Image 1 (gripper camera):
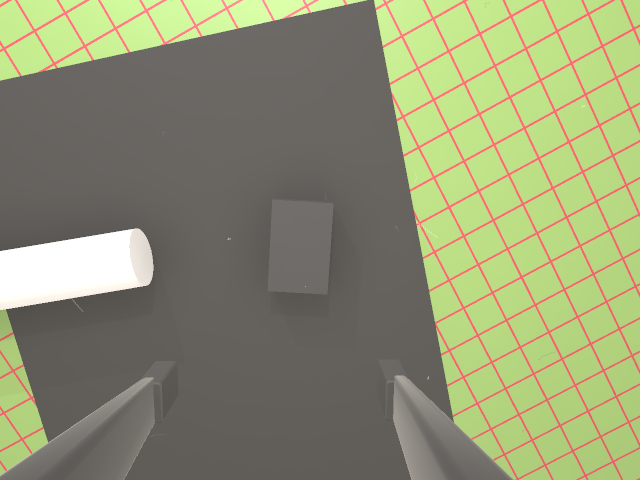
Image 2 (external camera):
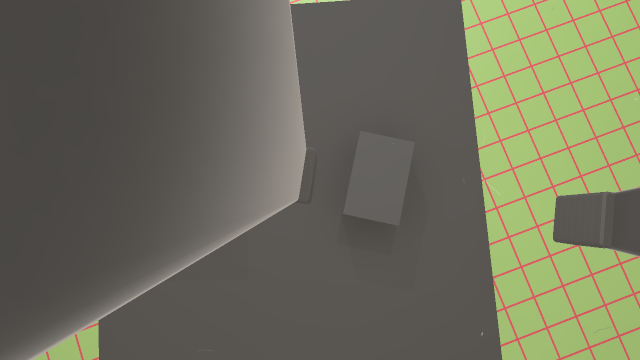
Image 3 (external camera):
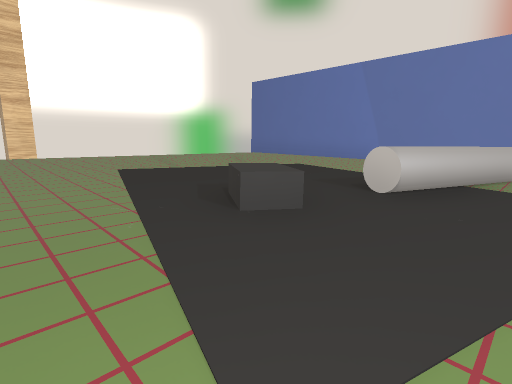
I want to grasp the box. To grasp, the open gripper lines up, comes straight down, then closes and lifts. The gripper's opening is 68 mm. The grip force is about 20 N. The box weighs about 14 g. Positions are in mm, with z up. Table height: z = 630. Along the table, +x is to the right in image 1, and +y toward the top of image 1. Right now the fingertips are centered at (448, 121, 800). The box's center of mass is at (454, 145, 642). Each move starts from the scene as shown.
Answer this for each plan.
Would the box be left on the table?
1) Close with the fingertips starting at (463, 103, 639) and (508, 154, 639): Yes
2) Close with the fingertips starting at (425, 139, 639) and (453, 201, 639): Yes
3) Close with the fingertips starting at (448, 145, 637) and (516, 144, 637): Yes
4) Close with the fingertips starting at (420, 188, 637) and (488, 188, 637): Yes
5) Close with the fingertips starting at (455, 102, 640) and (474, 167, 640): Yes
